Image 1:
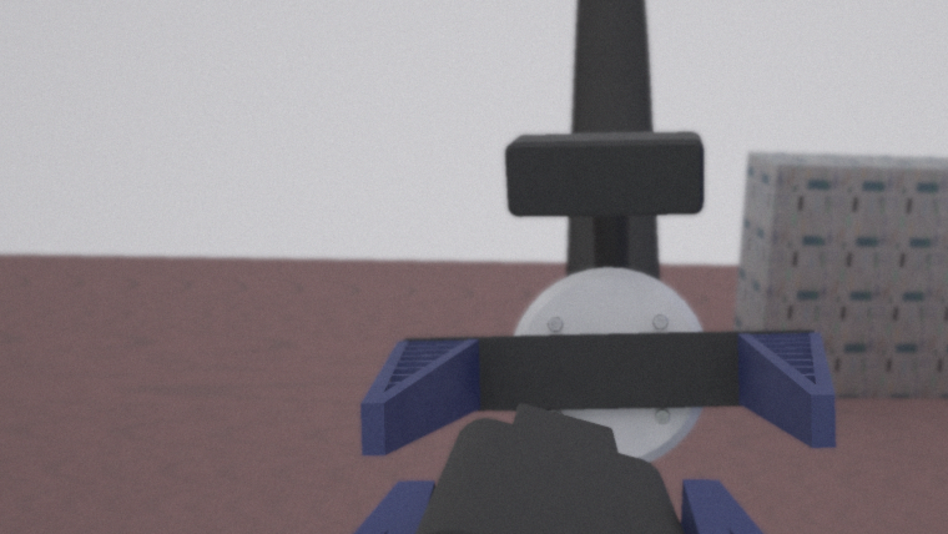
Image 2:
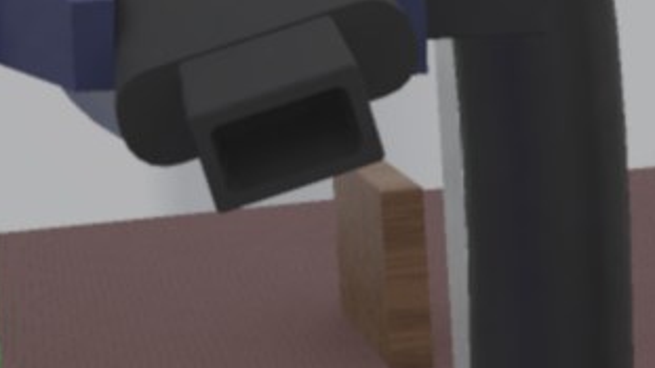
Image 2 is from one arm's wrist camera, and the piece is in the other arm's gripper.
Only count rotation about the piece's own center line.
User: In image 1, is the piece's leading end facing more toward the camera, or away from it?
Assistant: Away
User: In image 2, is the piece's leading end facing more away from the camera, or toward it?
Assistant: Toward
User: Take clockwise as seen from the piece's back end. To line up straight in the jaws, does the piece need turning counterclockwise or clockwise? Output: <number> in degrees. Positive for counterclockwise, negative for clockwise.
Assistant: +16
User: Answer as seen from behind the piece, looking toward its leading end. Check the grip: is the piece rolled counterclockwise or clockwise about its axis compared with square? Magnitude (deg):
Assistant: Clockwise, 16 degrees
